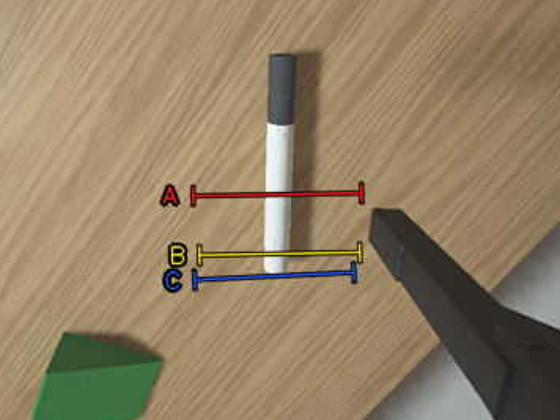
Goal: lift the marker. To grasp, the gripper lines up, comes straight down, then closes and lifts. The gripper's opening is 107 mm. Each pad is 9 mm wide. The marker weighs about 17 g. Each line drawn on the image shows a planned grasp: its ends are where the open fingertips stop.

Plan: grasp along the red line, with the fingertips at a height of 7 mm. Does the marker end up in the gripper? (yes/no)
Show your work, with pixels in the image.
Open fingertips: (193, 195) and (361, 193)
Way in: clear.
The fingers overlap it by 9 mm from their tips.
Width at the pads: 15 mm
Once gripped, the pads press on it head-on.
Weight: about 17 g
Center of mass: (279, 168), 18 mm horizontally from the middle of where it's gripped
The pads can hold that.
Answer: yes
